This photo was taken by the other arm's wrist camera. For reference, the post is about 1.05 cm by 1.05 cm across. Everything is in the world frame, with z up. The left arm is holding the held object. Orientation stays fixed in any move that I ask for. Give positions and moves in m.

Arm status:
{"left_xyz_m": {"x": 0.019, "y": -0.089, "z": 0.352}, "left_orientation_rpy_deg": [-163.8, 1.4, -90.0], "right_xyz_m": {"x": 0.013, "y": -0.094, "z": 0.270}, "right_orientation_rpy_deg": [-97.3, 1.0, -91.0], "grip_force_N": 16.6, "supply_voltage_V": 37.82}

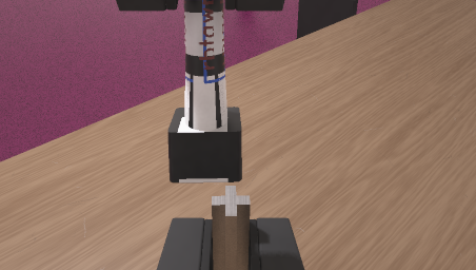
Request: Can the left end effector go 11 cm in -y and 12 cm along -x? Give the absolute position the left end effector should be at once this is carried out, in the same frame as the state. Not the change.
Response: {"x": -0.101, "y": -0.199, "z": 0.352}
